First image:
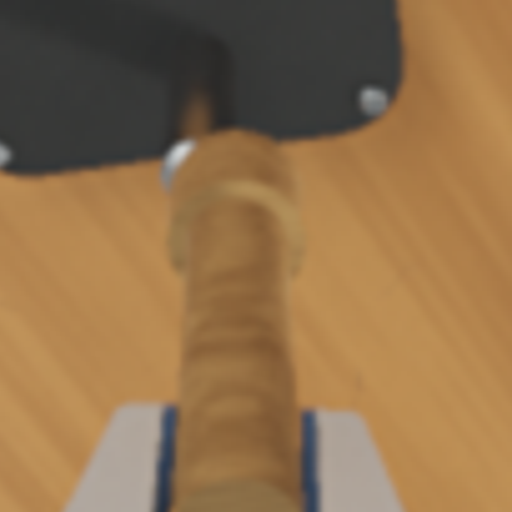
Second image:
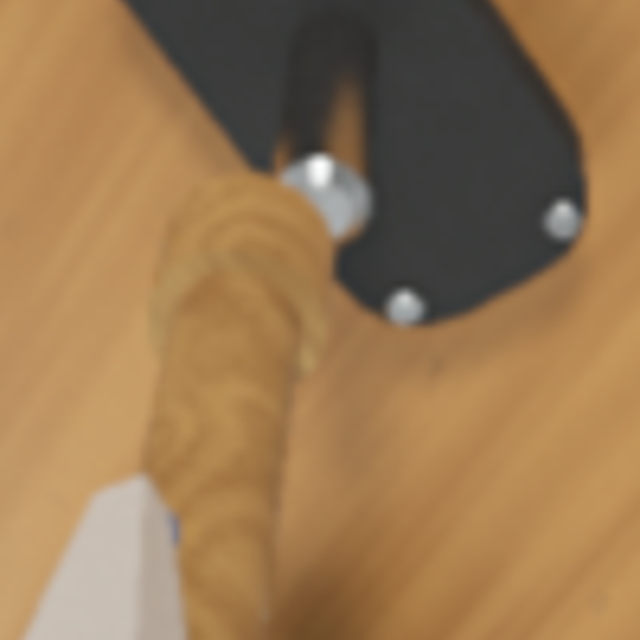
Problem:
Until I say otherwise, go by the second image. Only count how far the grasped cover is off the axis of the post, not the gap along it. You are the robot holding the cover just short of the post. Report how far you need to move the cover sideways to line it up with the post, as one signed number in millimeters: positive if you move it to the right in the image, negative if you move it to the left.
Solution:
+6.7 mm
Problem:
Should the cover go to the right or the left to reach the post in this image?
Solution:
The right
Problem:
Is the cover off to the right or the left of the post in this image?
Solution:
The left
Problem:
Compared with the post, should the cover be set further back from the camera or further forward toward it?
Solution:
Further back
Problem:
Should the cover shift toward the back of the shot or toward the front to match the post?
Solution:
Toward the back
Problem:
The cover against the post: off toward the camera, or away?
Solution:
toward the camera
